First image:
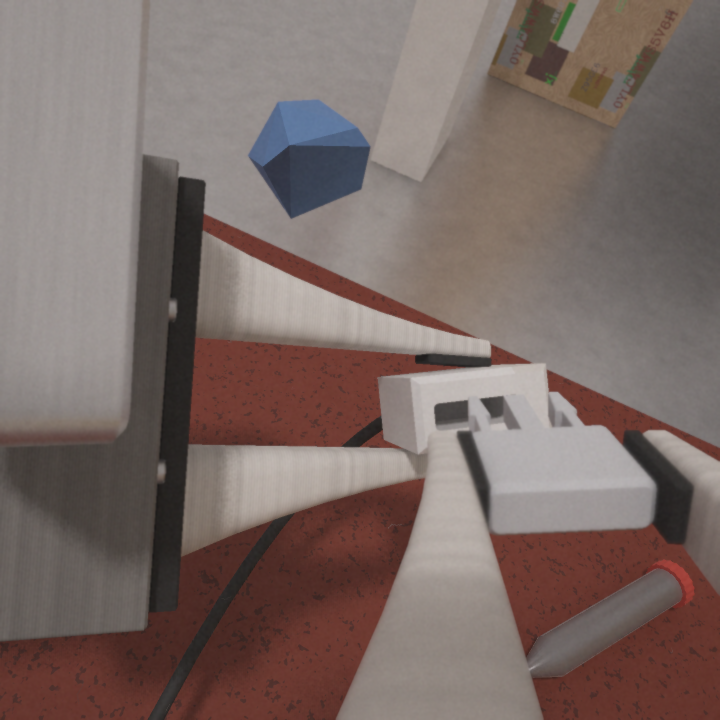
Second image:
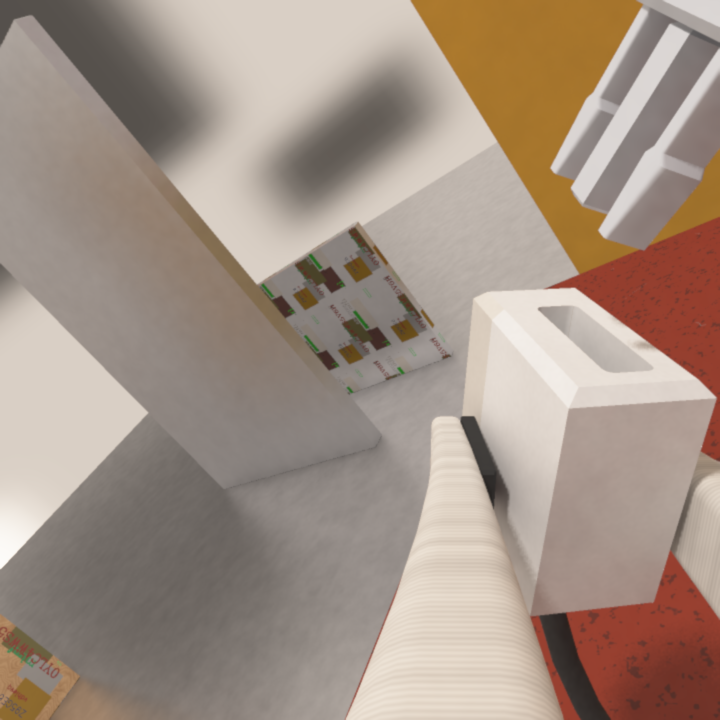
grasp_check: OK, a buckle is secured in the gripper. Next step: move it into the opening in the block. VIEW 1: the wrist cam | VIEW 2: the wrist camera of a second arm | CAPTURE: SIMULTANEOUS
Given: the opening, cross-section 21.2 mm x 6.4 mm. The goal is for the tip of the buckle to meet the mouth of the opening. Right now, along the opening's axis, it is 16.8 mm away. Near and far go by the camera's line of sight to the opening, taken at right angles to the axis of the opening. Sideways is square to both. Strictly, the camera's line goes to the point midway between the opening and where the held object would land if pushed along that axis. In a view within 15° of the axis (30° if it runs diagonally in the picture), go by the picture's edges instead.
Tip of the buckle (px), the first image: (512, 406)
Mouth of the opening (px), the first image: (477, 412)
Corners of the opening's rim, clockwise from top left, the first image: (433, 403), (518, 393), (521, 420), (436, 431)
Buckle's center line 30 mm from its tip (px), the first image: (552, 476)
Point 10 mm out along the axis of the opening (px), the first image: (496, 415)
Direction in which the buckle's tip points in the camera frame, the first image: [0.03, -0.30, 0.95]
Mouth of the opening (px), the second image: (589, 335)
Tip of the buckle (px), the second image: (593, 205)
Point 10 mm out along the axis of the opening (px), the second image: (603, 261)
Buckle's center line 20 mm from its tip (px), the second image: (706, 30)
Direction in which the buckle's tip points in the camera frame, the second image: [-0.33, 0.73, 0.60]
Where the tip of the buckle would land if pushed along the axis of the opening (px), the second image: (571, 333)
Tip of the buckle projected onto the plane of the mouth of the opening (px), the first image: (480, 402)
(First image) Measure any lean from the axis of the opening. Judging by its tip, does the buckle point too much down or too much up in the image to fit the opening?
up
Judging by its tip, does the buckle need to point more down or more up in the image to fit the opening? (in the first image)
down
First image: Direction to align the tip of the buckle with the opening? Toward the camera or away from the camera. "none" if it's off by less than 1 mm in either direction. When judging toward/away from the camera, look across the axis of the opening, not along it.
none
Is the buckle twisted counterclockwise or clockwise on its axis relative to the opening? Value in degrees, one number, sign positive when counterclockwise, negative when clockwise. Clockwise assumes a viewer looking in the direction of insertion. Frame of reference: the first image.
0
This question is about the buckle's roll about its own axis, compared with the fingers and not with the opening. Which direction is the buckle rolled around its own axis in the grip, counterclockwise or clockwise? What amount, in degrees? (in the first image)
Counterclockwise, 3°
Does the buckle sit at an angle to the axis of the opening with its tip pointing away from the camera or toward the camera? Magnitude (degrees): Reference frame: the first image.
Away, 11°
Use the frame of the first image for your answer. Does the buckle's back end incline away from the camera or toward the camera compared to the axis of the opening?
Toward
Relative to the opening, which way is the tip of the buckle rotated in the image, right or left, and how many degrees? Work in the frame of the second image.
Left, 23 degrees
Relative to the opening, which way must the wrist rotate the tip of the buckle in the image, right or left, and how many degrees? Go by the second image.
Right, 23 degrees
